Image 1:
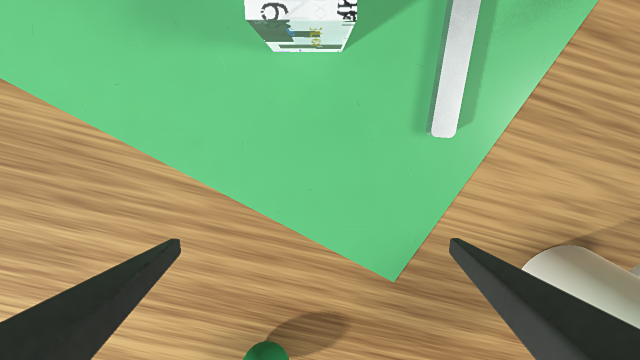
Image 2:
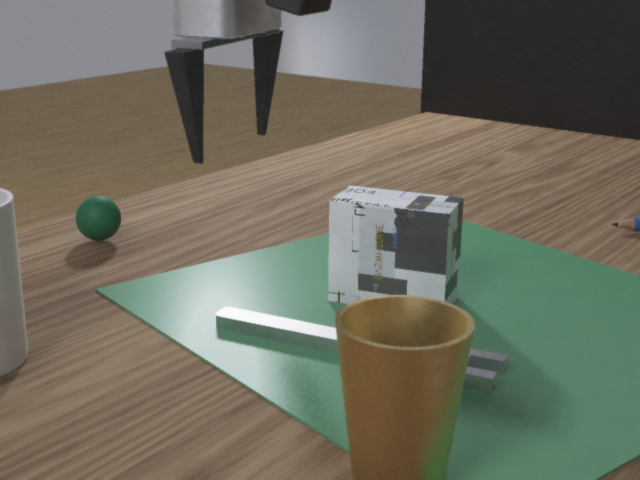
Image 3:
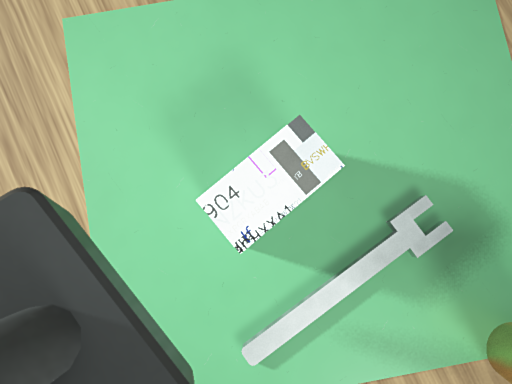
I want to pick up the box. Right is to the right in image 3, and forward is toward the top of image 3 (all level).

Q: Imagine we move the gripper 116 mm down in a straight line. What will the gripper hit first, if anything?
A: The table
